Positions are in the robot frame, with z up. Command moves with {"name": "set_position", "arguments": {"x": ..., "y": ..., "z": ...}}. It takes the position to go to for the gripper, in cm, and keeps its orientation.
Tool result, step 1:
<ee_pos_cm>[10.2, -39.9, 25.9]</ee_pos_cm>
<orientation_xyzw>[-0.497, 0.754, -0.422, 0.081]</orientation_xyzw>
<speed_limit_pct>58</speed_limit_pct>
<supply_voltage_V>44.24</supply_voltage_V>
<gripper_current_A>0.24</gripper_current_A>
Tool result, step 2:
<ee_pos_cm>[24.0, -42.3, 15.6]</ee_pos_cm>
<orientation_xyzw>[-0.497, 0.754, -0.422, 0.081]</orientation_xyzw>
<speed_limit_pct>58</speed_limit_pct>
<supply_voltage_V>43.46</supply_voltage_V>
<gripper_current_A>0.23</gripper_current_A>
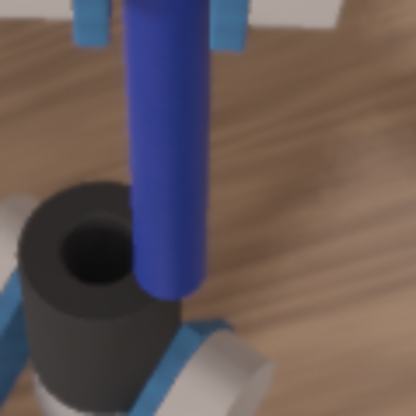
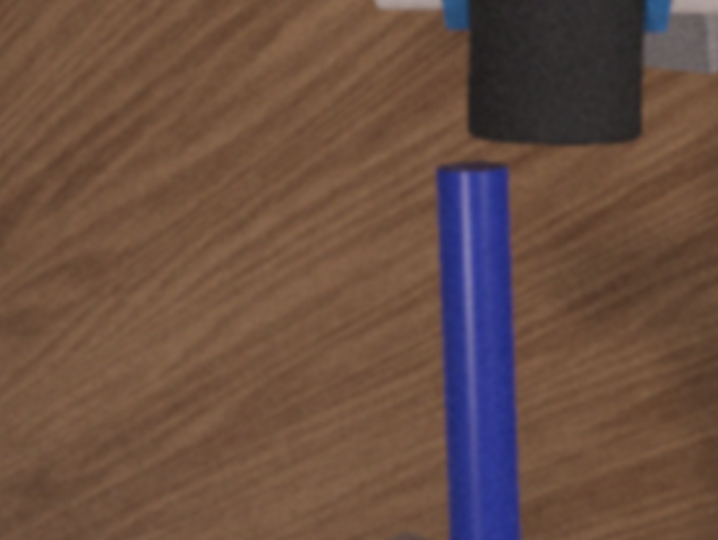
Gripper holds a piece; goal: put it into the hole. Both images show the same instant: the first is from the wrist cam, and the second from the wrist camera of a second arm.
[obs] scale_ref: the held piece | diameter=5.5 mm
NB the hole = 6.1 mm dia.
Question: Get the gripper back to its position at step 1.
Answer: {"name": "set_position", "arguments": {"x": 10.2, "y": -39.9, "z": 25.9}}
